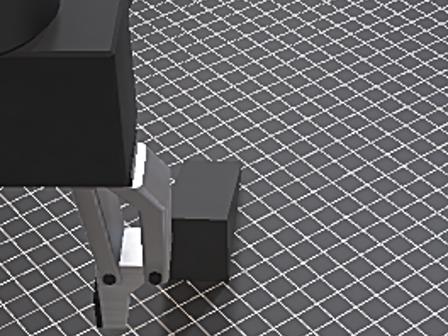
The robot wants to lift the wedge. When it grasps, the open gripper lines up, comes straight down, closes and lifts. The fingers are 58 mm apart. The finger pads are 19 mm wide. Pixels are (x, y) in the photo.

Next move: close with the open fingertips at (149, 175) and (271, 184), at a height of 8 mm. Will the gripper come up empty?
No.
